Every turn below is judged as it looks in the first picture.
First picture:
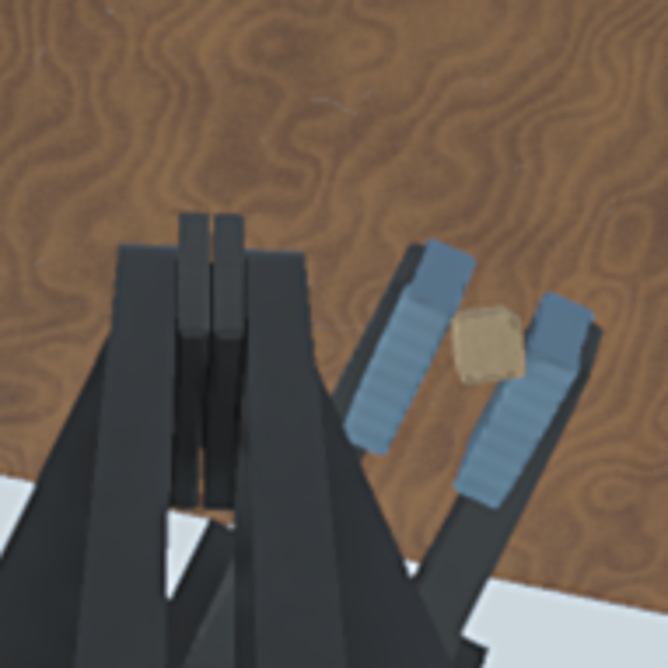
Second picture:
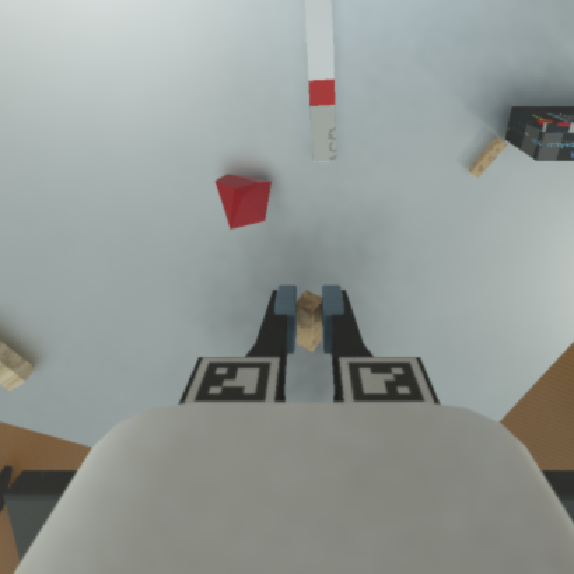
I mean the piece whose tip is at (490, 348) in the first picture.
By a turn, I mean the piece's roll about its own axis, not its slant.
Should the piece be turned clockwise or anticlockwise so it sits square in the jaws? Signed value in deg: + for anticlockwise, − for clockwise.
-31
